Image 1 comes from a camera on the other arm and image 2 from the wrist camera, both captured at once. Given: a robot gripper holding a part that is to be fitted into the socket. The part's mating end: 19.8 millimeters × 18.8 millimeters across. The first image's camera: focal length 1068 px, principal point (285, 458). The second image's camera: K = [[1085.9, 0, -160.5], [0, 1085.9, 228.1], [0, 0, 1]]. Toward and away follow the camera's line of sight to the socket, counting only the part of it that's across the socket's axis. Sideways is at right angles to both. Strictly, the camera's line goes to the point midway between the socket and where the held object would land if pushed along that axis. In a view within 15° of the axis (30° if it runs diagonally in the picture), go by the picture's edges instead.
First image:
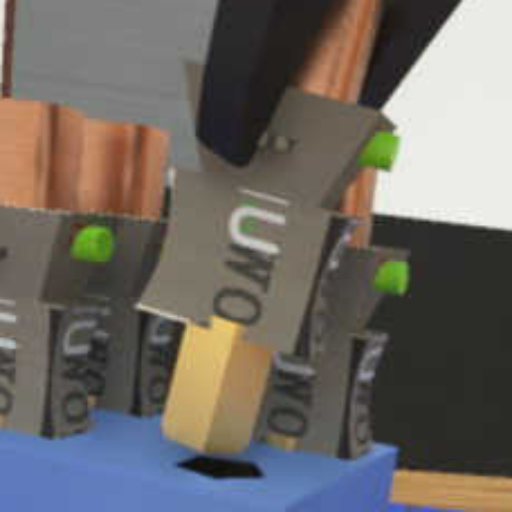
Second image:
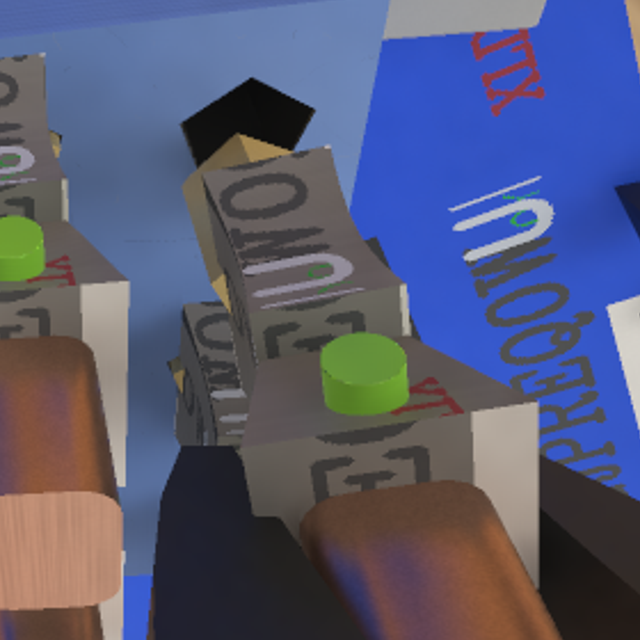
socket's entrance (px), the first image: (221, 467)
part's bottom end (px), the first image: (202, 442)
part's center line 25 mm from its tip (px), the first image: (230, 336)
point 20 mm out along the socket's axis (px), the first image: (231, 379)
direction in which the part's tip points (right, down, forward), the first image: [-0.27, 0.93, 0.24]
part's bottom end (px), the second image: (244, 179)
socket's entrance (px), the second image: (245, 133)
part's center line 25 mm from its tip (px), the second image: (279, 270)
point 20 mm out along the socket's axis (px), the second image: (277, 215)
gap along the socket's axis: 5 mm
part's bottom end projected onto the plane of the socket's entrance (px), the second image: (237, 162)
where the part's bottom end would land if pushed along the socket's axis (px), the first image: (200, 462)
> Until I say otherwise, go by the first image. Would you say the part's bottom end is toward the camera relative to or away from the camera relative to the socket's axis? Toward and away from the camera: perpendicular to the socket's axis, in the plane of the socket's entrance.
away
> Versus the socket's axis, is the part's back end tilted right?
yes
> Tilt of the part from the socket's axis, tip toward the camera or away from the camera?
away
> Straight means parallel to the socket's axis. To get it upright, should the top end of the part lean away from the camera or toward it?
away
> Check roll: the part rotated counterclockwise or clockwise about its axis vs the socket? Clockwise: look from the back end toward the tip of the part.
counterclockwise
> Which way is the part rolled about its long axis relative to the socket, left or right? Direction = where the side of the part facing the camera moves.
right
